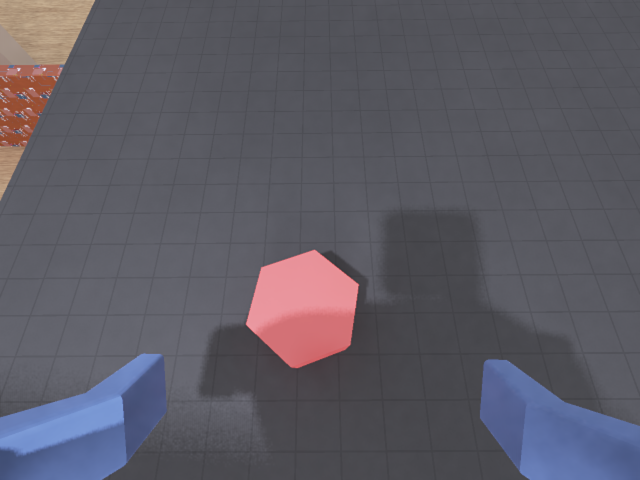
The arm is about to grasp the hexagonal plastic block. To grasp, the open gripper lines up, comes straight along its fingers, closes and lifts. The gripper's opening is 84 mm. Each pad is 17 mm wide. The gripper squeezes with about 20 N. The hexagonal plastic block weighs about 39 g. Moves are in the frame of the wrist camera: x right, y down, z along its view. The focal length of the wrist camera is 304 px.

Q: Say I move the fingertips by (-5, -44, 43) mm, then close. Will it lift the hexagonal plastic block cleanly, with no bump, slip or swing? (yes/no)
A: no

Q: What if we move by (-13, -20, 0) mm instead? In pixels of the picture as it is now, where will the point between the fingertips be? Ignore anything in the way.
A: (273, 312)

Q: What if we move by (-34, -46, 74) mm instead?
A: (255, 226)

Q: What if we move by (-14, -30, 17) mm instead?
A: (279, 268)
